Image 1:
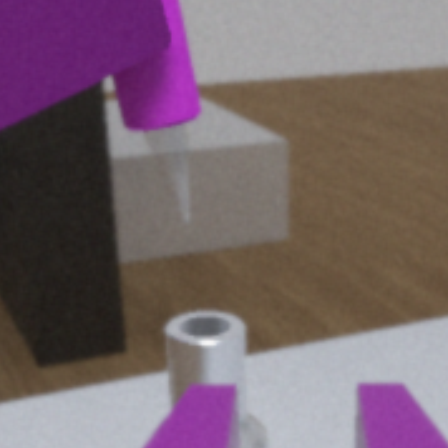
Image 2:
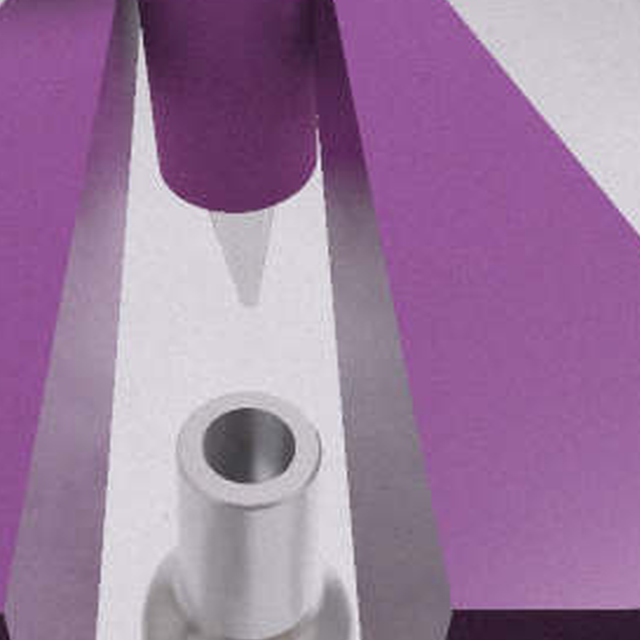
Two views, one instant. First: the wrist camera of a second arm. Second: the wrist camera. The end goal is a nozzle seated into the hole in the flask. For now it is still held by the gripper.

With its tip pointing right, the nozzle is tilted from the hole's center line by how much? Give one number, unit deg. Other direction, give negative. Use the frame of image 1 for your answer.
10
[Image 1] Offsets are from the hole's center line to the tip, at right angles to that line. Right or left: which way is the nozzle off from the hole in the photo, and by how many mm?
Left, 3.1 mm
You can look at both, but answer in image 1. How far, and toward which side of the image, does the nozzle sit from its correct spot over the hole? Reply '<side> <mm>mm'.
left 3.1mm
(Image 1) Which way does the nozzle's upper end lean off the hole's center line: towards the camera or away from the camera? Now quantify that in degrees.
away, 3°
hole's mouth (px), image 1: (205, 326)
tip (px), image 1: (185, 221)
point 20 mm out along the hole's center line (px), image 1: (201, 240)
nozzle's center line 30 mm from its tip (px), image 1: (153, 75)
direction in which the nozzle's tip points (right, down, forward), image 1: [0.16, 0.88, 0.44]
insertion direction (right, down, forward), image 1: [-0.01, 0.88, 0.48]
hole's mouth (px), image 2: (248, 444)
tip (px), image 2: (249, 301)
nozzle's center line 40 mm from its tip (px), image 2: (226, 4)
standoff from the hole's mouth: 24.3 mm
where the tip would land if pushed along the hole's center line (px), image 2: (248, 465)
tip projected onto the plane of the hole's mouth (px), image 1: (191, 326)
